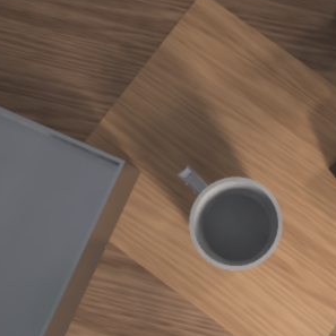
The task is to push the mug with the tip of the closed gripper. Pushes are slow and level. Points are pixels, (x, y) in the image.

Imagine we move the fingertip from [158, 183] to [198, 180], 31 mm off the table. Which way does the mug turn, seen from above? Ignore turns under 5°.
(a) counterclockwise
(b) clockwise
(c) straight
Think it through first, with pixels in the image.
In the image, it goes mostly right.
The center of mass is at [232, 221].
The push's line passes above the center of mass.
Pushing right, above the center of mass, turns it clockwise.
Answer: b
